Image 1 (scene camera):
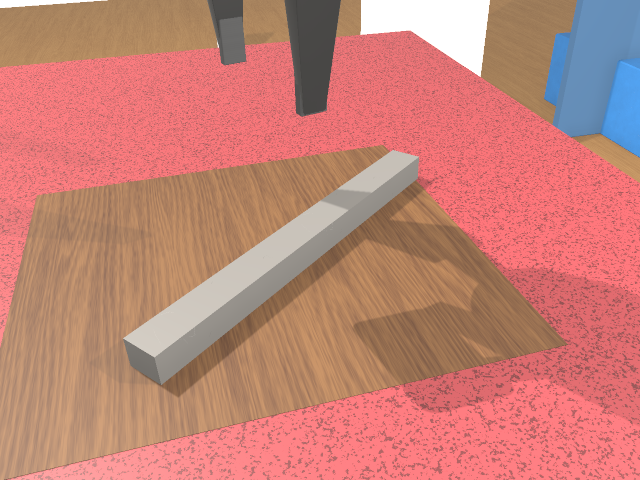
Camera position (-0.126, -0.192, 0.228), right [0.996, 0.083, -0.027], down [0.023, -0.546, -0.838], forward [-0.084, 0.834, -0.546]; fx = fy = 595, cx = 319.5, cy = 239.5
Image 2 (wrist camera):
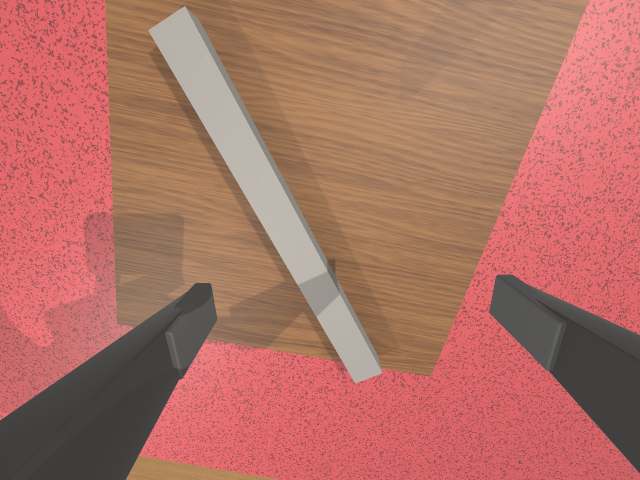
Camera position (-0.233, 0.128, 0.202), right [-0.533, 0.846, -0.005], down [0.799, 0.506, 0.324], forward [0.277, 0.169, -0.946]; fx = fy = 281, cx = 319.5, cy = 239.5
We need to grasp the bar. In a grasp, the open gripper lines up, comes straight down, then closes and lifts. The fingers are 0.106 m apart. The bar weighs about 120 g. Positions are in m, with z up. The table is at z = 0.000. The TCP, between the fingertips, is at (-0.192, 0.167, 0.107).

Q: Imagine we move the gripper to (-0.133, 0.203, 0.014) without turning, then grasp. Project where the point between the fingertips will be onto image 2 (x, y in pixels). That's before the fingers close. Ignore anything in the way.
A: (335, 313)

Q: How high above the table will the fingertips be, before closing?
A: 0.014 m

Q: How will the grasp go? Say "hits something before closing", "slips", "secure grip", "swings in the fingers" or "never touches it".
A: swings in the fingers
